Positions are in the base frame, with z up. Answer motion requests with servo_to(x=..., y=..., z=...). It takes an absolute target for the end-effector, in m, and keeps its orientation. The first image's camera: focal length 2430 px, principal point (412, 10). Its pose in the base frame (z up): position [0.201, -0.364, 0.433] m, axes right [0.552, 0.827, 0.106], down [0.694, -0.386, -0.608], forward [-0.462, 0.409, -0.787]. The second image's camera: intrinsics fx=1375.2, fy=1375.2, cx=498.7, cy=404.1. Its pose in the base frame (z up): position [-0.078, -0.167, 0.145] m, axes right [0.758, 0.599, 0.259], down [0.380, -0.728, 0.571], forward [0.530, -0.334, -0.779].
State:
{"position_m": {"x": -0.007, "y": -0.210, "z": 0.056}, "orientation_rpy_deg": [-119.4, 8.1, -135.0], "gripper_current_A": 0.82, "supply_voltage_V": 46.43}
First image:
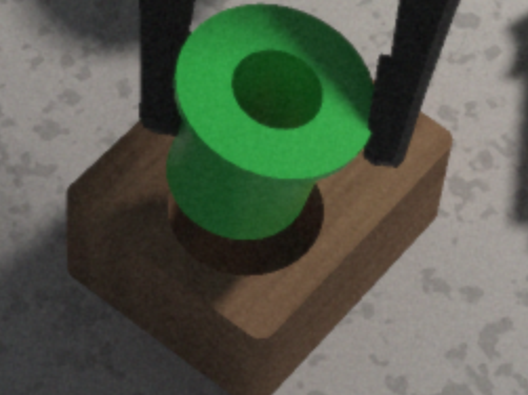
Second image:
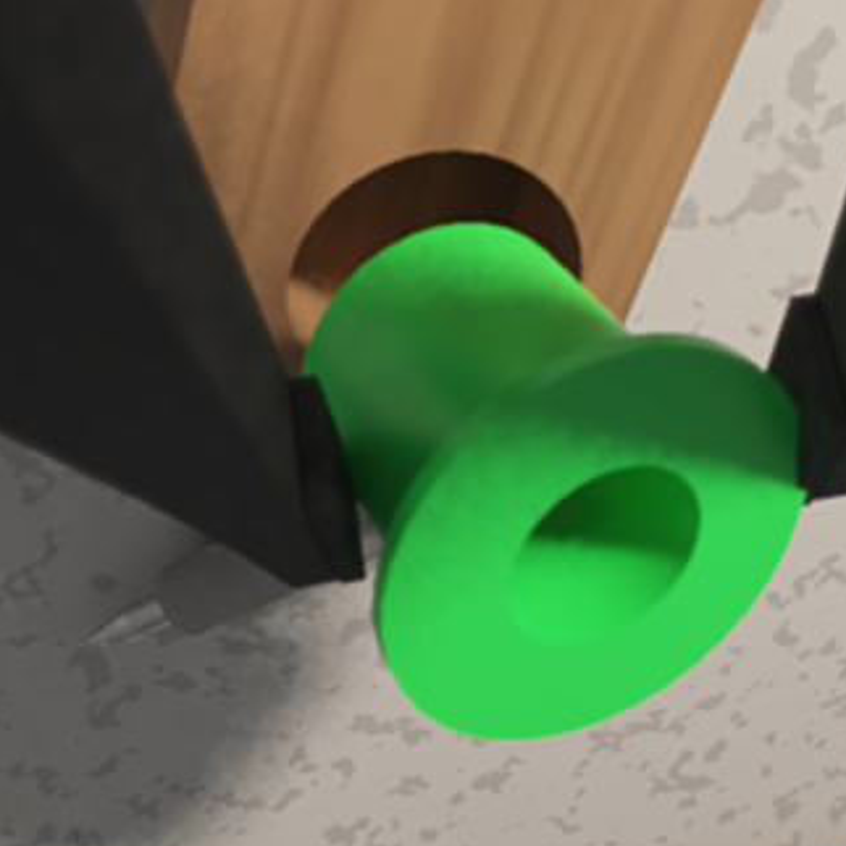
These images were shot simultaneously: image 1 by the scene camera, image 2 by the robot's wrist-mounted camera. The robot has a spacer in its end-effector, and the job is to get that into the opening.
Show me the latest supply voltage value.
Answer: 46.43 V

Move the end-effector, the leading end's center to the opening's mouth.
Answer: servo_to(x=-0.006, y=-0.208, z=0.045)
